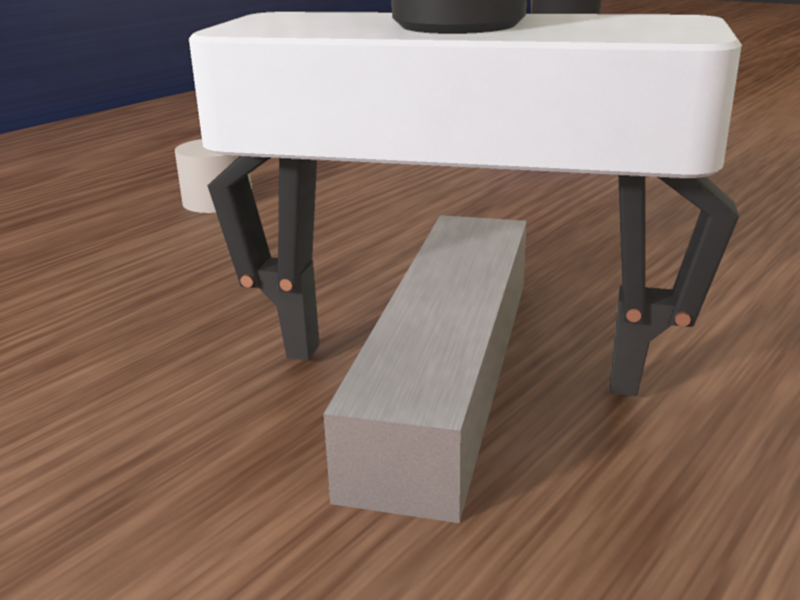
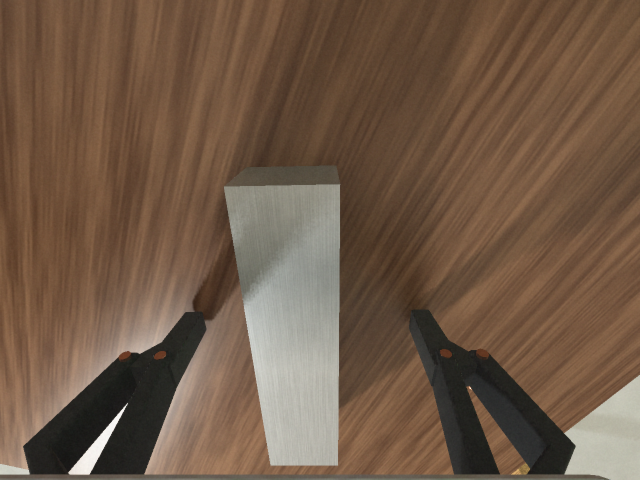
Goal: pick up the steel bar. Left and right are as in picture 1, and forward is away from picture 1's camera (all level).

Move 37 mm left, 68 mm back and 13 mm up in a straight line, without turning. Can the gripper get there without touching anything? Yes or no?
Yes
